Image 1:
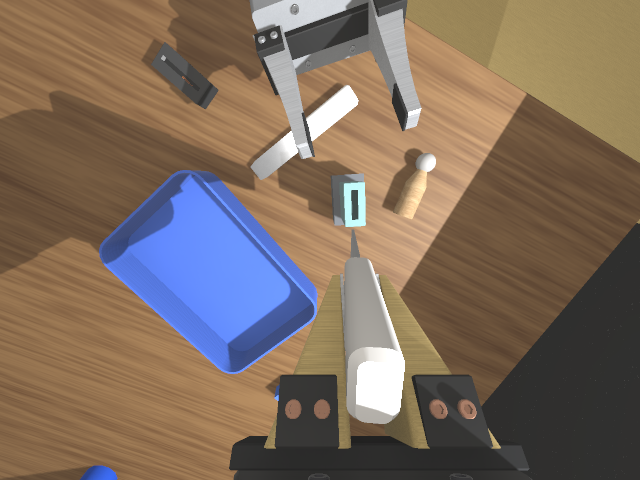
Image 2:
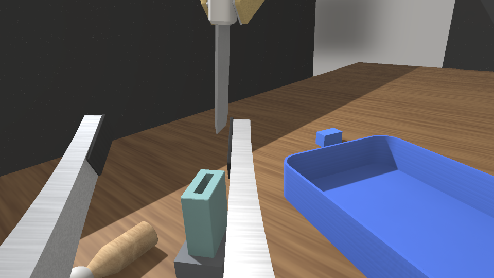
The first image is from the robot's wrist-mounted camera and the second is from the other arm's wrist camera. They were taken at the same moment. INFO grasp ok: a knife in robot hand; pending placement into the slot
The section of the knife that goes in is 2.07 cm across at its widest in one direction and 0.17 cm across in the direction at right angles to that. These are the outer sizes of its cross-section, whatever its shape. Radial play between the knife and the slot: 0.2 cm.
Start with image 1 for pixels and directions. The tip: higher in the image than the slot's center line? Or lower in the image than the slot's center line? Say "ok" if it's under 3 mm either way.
lower
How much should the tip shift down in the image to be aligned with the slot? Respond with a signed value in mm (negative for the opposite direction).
-22.9
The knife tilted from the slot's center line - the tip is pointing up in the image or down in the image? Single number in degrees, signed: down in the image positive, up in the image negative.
0
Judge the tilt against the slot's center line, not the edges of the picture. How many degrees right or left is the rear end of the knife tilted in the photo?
5° left.
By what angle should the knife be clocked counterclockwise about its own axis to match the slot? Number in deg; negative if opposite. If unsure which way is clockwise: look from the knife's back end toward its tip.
4
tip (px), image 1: [351, 240]
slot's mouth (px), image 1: [354, 205]
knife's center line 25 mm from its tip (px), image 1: [353, 250]
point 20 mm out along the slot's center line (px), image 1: [358, 208]
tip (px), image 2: [221, 129]
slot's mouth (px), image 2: [204, 183]
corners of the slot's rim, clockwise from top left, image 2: [206, 173], [214, 174], [202, 193], [193, 193]
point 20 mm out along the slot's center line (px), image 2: [201, 154]
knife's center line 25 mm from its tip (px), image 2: [221, 92]
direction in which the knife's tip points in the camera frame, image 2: [-0.05, 0.92, 0.39]
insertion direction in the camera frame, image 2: [0.04, 0.93, 0.37]
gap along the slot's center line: 28.3 mm
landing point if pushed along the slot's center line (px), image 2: [224, 167]
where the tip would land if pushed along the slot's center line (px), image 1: [347, 232]
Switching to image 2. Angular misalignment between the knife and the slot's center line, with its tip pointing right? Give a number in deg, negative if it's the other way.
-5
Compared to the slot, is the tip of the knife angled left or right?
Left.
